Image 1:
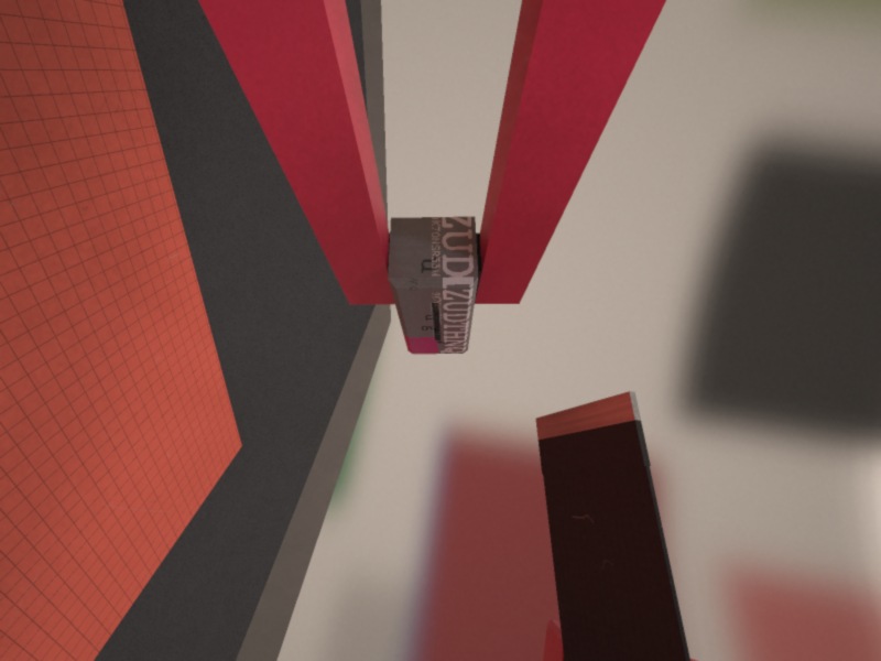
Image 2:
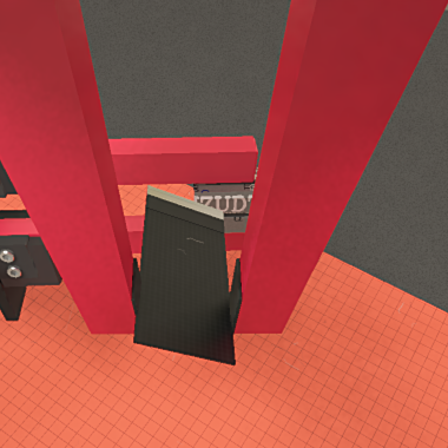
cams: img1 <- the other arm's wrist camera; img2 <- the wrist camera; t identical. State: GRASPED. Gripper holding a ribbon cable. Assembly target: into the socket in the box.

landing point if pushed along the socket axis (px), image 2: (186, 152)
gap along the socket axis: 24.5 mm
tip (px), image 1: (578, 406)
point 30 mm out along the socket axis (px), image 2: (257, 274)
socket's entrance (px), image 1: (436, 324)
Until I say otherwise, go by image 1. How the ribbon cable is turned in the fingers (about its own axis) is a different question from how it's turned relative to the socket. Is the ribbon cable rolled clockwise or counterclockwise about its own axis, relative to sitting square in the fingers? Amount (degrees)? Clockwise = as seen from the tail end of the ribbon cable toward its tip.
clockwise, 21 degrees
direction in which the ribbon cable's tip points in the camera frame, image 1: [-0.03, -0.93, 0.37]
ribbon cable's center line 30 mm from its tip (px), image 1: (612, 624)
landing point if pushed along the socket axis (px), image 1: (560, 277)
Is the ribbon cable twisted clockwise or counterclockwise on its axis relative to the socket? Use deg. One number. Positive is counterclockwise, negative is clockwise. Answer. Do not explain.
-24
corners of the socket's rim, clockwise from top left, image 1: (431, 303), (438, 303), (440, 341), (434, 341)
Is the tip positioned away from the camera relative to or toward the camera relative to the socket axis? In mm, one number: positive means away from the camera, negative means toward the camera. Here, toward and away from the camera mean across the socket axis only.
-18.7
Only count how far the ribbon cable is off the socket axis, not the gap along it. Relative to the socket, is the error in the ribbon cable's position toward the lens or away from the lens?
Toward the lens
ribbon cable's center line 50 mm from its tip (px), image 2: (186, 339)
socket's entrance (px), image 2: (249, 215)
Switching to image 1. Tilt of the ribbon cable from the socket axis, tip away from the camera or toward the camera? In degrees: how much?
0 degrees
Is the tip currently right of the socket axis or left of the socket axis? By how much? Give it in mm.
right, 26.5 mm
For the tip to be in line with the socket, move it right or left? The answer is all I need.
left
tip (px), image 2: (185, 200)
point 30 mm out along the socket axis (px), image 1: (437, 455)
